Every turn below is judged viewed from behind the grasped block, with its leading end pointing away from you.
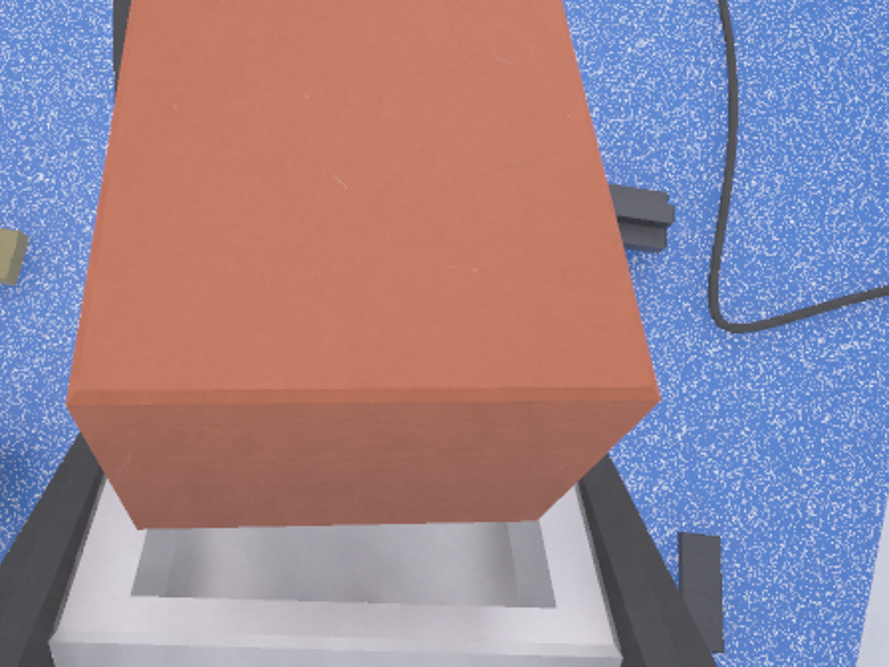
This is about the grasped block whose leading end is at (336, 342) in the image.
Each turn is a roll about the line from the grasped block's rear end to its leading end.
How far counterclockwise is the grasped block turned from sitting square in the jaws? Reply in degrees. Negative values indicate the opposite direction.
-2
